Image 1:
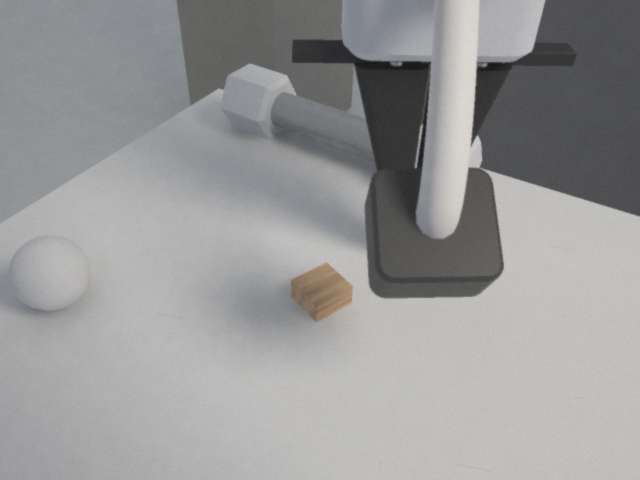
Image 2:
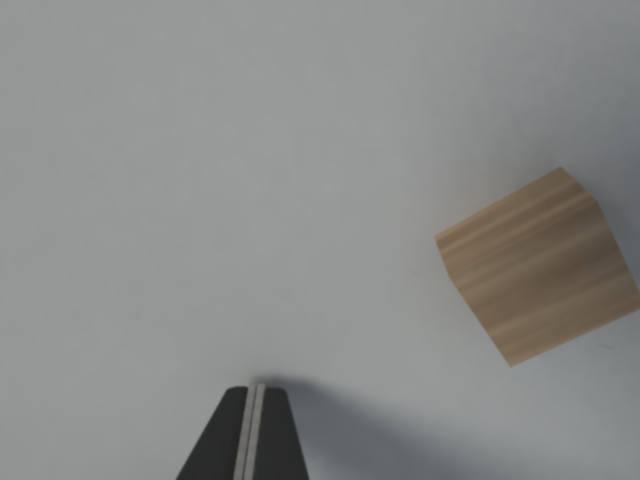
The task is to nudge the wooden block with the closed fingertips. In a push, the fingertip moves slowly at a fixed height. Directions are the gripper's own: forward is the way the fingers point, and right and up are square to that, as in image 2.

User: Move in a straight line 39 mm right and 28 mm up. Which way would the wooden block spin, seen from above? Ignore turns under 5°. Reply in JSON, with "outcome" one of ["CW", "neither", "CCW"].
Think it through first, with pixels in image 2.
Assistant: The push goes from [258, 403] to [488, 287].
In image 2, it goes mostly right.
The center of mass is at [534, 269]. Projected to the push's height, it's at [531, 264].
The push's line passes through the center of mass.
Pushing right, through the center of mass, slides it with almost no turn.
Answer: {"outcome": "neither"}
